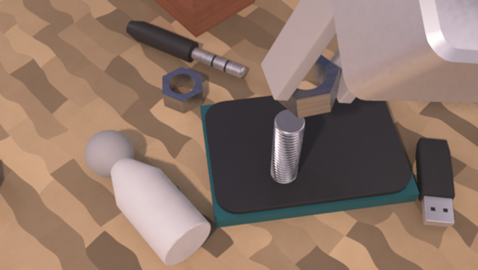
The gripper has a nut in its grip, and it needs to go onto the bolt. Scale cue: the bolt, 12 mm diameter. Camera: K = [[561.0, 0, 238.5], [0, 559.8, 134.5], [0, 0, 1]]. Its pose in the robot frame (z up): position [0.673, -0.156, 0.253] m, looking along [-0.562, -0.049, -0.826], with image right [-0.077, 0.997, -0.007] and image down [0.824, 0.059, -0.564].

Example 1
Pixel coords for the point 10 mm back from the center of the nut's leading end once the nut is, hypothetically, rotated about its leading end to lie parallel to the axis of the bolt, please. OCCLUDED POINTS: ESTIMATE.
(311, 75)

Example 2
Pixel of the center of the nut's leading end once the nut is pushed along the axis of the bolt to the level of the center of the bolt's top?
(303, 128)

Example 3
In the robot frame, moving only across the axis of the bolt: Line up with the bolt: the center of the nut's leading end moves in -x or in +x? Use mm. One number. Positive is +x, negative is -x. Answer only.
-3.2

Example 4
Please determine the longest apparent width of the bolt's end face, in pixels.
30 px

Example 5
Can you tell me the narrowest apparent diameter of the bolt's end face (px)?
24 px

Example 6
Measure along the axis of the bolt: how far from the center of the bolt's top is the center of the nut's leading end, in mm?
21.0 mm

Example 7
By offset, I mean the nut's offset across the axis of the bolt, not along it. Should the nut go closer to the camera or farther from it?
Farther

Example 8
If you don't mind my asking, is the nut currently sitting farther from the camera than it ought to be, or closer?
closer

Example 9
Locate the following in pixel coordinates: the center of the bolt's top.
(289, 121)

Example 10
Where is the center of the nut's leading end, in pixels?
(308, 94)

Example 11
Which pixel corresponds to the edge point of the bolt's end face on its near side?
(288, 133)

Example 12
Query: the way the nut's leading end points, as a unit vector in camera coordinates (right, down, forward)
[0.14, 0.58, 0.80]

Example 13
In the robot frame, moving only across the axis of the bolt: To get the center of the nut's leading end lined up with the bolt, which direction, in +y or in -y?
-y

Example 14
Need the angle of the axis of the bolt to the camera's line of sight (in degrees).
36°

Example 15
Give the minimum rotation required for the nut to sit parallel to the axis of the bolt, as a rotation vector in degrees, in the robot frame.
[-8, 1, 0]

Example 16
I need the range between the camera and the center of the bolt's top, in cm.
21.5 cm

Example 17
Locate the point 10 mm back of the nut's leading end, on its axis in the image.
(306, 75)
